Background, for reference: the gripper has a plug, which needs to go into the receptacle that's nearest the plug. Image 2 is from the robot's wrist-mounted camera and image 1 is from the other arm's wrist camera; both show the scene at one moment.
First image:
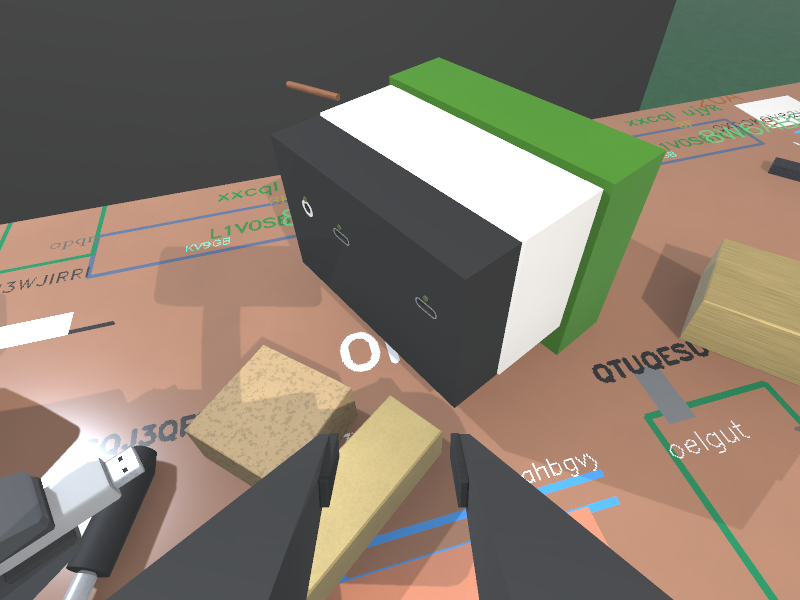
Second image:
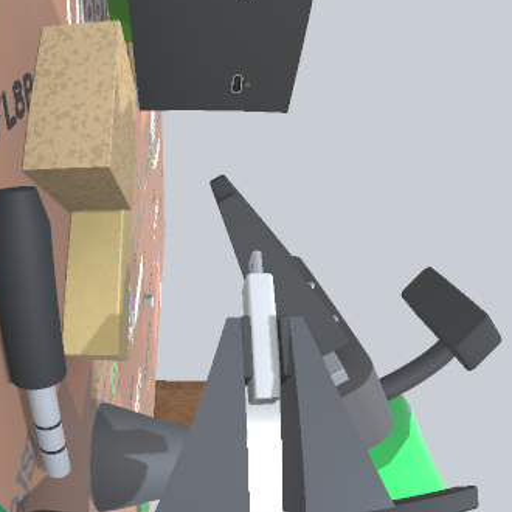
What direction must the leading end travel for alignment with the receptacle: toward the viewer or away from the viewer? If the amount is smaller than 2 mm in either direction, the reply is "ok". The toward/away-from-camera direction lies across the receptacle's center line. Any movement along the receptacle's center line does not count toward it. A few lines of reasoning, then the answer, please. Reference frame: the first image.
The first image: leading end at (138,458), receptacle at (425,308)
The second image: leading end at (254,257), receptacle at (237,84)
Let g be the gap along the axis, d the offset away from the first image's camera, and s the offset downward in the first image
s ≈ -8.1 mm
In the first image it looks 80.2 mm out along the axis: 0.9 g + 0.44 d + 0.01 s = 80.2
In the second image it looks 44.8 mm out along the axis: 0.63 g - 0.55 d + 0.54 s = 44.8
Solving: g = 85.2 mm, d = 8.2 mm
=> toward
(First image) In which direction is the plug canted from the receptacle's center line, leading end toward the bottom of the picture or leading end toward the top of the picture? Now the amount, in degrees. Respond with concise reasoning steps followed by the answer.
Leading end at (138,458)
10 mm back along its center line: (97,484)
If it were straight, that would be at (97,484)
The difference has a component of 0.0 px toward the bottom of the picture
At about 4.16 px/mm, that's 0.0 / 4.16 = 0.0 mm
Its tail end leans asin(0.0 / 10) = 0° that way
=> 0°
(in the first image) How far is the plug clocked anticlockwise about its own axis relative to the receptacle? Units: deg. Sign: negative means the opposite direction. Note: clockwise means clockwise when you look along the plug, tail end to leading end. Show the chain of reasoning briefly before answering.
Across its leading end, its midline runs from (132,446) to (144,470)
Matched to the receptacle, that would run from (132,446) to (144,470)
So it's rolled about 0°
=> 0
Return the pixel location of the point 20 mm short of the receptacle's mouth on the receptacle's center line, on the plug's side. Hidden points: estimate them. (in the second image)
(241,117)
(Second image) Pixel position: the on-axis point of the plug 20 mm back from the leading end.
(260,329)
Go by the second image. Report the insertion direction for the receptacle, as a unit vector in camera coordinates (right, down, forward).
[0.00, -0.89, 0.46]
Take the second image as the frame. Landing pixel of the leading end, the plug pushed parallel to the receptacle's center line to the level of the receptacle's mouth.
(233,61)
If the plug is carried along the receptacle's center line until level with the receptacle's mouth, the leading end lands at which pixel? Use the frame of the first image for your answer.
(402,292)
